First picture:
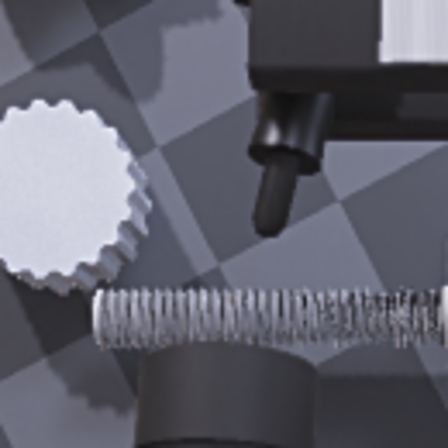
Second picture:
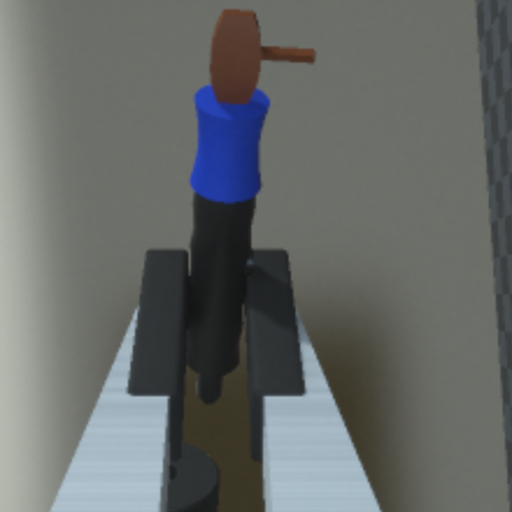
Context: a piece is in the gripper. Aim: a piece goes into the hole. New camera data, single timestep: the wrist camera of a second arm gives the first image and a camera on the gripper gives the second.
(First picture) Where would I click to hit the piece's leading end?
(266, 234)
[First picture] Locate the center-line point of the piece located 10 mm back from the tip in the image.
(288, 142)
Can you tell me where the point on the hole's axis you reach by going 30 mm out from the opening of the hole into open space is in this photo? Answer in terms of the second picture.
(171, 301)
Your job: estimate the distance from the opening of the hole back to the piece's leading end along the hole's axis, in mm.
15.5
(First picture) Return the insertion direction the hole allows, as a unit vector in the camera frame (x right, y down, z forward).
[-0.07, 0.98, -0.17]
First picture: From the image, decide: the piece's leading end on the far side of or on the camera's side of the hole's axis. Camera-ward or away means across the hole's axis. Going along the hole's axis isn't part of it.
far side
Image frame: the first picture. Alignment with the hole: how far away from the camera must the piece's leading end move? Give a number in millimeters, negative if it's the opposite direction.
-5.7
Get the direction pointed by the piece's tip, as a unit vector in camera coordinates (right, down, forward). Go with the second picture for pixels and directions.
[-0.07, 0.78, 0.62]
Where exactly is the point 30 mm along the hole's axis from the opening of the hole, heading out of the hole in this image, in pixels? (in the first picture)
(249, 72)
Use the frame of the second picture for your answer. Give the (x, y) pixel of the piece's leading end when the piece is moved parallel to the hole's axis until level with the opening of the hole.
(202, 483)
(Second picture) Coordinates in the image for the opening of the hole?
(163, 472)
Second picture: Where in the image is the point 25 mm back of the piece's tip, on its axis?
(219, 260)
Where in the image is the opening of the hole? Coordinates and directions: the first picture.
(229, 366)
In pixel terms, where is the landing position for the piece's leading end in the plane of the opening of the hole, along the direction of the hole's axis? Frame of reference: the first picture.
(256, 383)
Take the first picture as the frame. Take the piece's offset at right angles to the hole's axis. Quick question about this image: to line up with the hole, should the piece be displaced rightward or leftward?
It should be displaced leftward.
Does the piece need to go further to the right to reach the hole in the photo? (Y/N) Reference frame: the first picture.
N
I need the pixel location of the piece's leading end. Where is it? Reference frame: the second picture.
(208, 398)
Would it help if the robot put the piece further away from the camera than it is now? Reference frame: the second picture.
Yes
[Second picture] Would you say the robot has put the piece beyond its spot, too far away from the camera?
No
